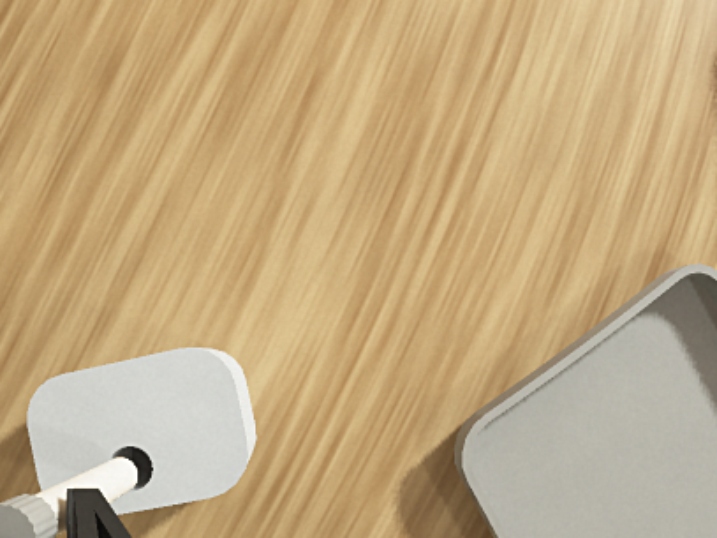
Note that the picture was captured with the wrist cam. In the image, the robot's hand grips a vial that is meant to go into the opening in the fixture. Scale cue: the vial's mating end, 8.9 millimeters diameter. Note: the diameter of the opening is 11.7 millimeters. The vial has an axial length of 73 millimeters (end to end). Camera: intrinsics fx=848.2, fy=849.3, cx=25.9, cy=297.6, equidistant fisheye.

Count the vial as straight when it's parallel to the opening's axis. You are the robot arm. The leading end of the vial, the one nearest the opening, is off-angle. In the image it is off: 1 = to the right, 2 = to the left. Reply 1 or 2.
1
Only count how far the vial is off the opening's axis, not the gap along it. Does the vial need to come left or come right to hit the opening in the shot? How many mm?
Right, 0.9 mm
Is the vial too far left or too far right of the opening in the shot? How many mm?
Left, 0.9 mm
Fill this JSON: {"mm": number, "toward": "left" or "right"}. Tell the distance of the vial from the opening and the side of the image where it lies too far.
{"mm": 0.9, "toward": "left"}
